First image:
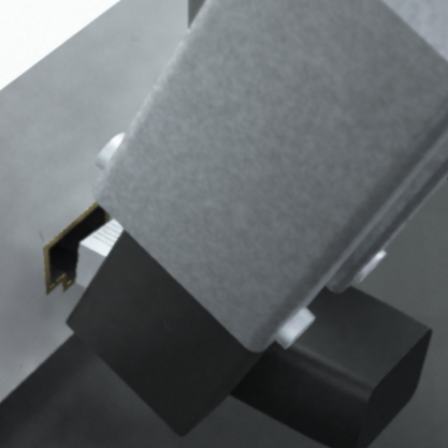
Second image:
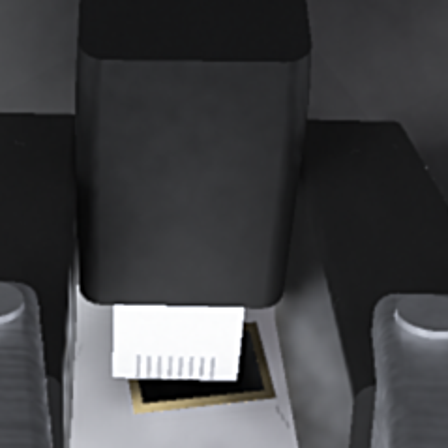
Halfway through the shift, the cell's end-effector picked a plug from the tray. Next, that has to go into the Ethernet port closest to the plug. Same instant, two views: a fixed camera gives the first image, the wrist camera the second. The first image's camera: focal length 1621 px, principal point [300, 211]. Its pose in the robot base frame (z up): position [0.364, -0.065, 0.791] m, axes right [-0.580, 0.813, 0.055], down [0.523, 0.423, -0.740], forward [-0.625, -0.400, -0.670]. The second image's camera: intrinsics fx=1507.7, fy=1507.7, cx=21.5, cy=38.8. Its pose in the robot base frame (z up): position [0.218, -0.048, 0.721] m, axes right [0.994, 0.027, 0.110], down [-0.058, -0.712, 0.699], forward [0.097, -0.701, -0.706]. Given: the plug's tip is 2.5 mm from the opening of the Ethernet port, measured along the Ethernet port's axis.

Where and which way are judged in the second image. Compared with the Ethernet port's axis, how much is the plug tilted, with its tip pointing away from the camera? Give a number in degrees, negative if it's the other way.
-1

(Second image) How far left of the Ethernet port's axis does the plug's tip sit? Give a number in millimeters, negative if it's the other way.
2.4

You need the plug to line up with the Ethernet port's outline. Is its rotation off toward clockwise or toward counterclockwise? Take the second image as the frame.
It's off toward clockwise.

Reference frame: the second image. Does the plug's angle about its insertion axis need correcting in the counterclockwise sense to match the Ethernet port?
Yes.

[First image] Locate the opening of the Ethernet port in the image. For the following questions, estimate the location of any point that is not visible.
[77, 242]

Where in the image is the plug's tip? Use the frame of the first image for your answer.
[103, 243]

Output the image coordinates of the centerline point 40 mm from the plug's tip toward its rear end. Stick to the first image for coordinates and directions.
[358, 374]

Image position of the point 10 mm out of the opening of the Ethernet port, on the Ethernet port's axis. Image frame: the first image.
[137, 273]

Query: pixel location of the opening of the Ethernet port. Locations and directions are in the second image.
[196, 366]

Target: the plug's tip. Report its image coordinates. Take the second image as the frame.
[173, 351]

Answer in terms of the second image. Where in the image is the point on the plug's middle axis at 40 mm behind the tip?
[190, 54]

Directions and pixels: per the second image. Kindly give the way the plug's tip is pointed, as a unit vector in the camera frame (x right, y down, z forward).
[0.04, 0.73, 0.69]

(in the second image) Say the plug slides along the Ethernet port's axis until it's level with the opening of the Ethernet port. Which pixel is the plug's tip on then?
[172, 365]

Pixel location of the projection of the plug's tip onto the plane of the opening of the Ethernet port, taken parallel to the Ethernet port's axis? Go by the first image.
[88, 235]

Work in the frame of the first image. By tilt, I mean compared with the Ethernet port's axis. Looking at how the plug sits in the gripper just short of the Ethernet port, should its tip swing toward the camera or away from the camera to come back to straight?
Its tip should swing 2° away from the camera.

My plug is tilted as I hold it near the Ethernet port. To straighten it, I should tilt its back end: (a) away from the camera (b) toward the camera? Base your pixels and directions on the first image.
b

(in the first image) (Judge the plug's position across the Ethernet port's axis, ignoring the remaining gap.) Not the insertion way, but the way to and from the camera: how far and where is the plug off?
1.8 mm too far from the camera

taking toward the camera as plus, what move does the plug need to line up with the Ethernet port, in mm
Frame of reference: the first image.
+1.8 mm
